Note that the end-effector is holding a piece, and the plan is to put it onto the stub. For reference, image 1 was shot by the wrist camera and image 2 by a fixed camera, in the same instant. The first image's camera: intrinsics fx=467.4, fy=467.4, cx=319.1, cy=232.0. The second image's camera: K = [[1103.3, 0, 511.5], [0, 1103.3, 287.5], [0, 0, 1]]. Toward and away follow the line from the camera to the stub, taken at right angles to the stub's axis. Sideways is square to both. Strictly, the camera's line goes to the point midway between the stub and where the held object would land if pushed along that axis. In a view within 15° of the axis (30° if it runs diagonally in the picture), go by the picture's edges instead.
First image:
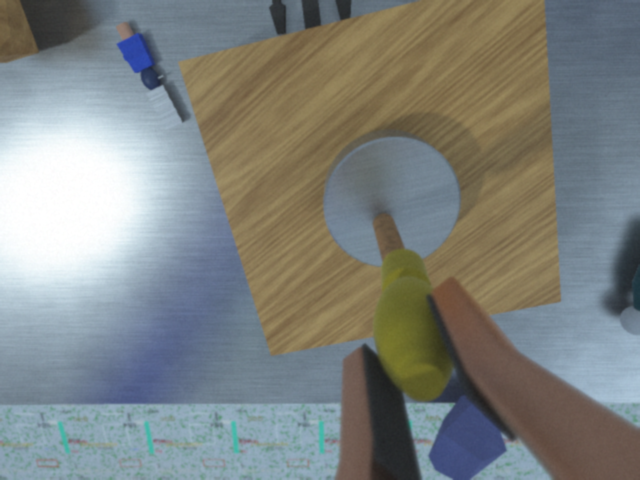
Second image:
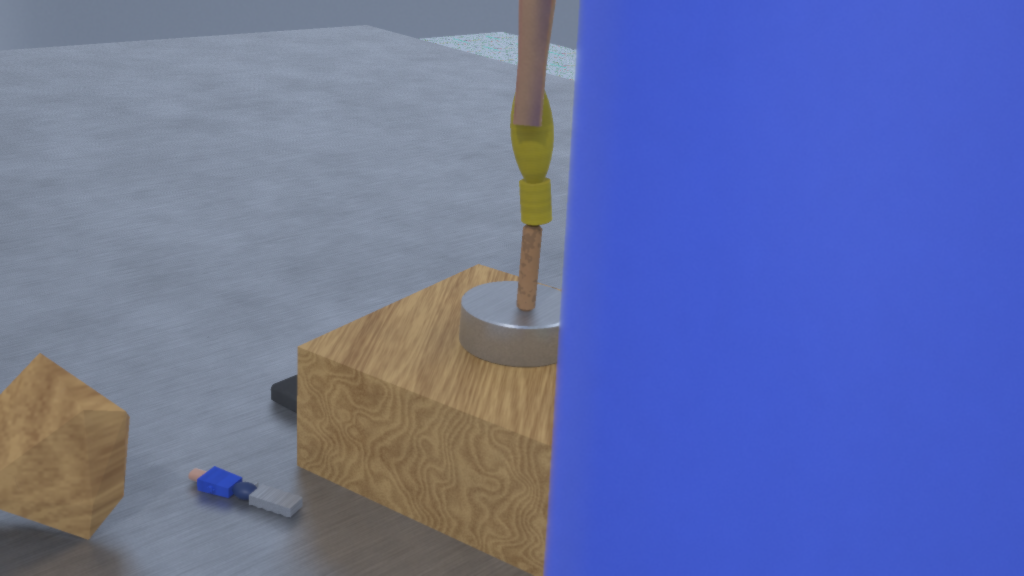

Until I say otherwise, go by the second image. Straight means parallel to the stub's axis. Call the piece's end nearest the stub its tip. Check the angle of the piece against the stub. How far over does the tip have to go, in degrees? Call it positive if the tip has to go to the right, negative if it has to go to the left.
-8°

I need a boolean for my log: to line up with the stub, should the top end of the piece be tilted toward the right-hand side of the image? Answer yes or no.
yes

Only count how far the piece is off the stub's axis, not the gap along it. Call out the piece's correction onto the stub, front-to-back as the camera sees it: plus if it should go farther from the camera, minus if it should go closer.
-0.7 mm
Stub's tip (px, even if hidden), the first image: (397, 264)
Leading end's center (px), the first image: (402, 269)
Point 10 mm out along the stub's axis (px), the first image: (402, 279)
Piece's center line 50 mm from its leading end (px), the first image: (418, 357)
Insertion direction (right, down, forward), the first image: [0.02, -0.36, 0.93]
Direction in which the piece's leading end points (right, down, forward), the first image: [0.11, -0.26, 0.96]
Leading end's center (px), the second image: (536, 220)
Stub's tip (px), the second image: (532, 225)
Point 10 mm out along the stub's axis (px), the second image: (535, 201)
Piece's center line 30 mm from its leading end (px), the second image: (533, 149)
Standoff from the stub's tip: 1.9 mm
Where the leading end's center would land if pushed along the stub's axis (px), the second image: (536, 224)
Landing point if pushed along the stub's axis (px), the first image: (402, 266)

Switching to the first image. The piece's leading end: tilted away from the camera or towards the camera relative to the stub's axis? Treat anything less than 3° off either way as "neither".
Away

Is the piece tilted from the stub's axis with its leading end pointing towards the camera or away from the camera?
Away
